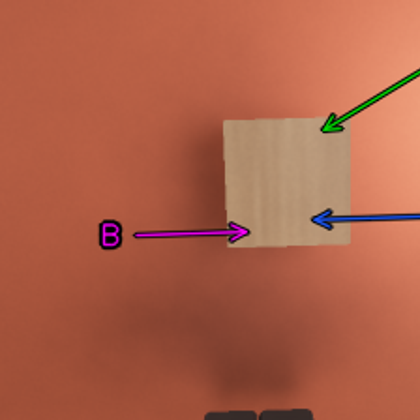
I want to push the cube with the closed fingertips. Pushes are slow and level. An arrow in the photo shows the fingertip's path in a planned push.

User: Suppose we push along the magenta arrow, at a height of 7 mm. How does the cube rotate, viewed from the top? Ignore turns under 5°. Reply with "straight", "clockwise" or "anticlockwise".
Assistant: anticlockwise
